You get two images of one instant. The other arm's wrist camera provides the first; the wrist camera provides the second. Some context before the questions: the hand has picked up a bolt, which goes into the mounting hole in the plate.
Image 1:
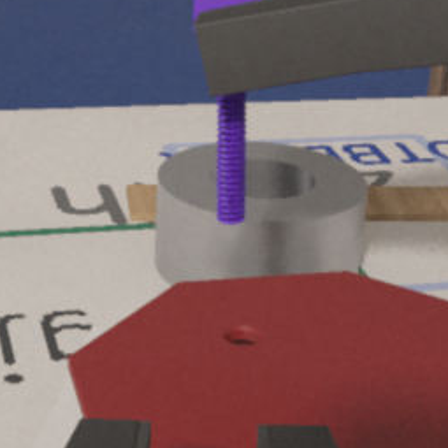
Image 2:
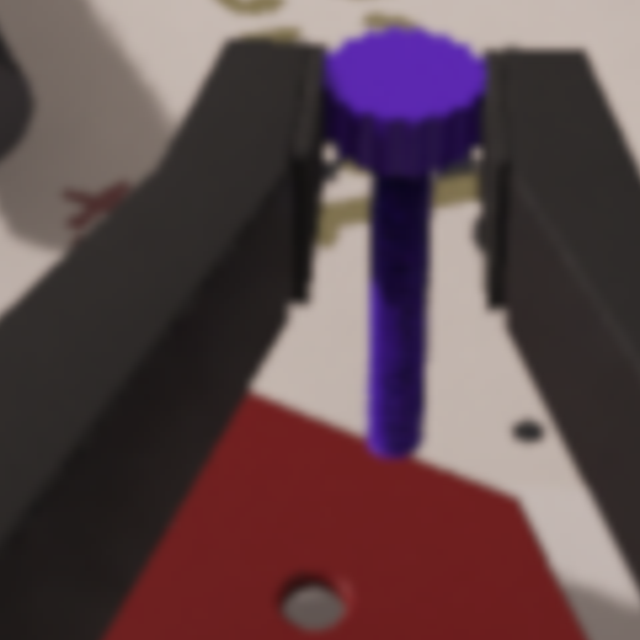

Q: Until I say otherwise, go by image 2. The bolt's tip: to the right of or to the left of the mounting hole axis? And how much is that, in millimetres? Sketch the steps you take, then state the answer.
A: Tip at (395, 439), mounting hole at (314, 599)
Gap along the axis ≈ 18.3 mm
Pushed straight in, it lands at (391, 571)
Its miss has a component of 77.0 px to the right
Scale that way ≈ 11.2 px/mm
Offset = 77.0 / 11.2 = 6.9 mm
Final answer: 6.9 mm right
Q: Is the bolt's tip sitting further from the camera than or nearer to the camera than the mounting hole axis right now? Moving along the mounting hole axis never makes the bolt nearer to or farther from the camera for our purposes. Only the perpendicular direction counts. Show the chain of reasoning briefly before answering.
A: Image 2: tip at (395, 439), mounting hole at (314, 599)
Image 1: tip at (231, 219), mounting hole at (242, 335)
Let g be the gap along the axis, d the offset away from image 2's camera, and s the offset to the right in image 2
s ≈ 6.9 mm
In image 2 it looks 13.4 mm out along the axis: 0.59 g + 0.8 d - 0.03 s = 13.4
In image 1 it looks 19.4 mm out along the axis: 0.88 g + 0.48 s = 19.4
Solving: g = 18.3 mm, d = 3.5 mm
Final answer: further
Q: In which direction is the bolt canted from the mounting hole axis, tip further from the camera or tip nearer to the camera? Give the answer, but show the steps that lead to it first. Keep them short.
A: If it were straight, the bolt would be seen about 41° from end-on
It's seen about 45° from end-on
Its rear end leans 45 - 41 = 4° further from the camera, so its tip points nearer to the camera
Final answer: nearer
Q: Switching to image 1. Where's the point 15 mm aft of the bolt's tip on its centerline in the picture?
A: (231, 134)
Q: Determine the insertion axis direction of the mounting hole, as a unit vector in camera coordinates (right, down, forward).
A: [-0.06, 0.89, 0.45]
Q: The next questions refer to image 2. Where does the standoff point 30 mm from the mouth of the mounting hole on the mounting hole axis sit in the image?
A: (310, 372)
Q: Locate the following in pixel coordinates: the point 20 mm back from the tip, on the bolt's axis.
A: (399, 257)
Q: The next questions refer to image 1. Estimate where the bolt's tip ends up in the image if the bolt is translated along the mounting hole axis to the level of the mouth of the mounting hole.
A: (224, 315)
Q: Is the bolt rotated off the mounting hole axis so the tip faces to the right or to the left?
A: right
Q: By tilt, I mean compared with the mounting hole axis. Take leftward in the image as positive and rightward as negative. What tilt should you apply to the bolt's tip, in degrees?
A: 3°
